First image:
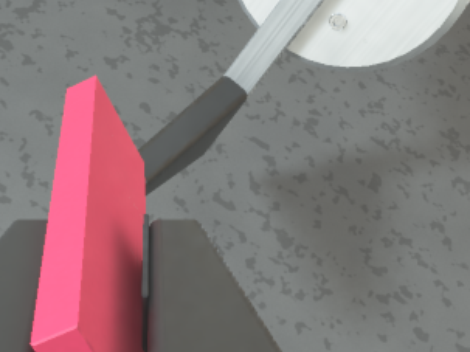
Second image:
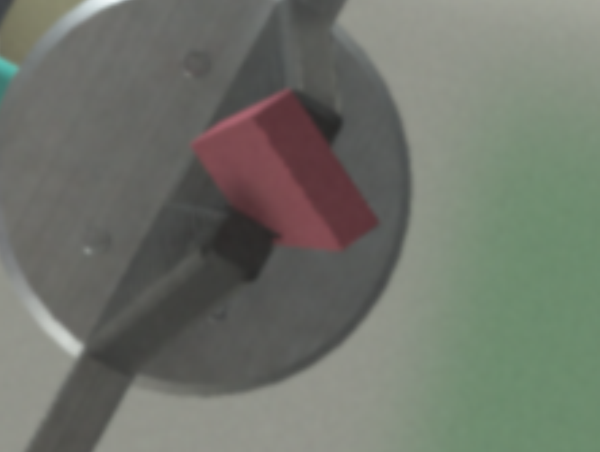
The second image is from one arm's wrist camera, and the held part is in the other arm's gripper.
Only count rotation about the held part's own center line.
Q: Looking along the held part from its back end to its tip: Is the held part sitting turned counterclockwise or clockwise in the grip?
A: Counterclockwise
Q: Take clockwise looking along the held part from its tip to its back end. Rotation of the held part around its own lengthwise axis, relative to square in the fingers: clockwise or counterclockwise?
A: Clockwise
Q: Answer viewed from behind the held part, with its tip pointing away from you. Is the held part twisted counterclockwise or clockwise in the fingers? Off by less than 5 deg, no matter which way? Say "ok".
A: Counterclockwise
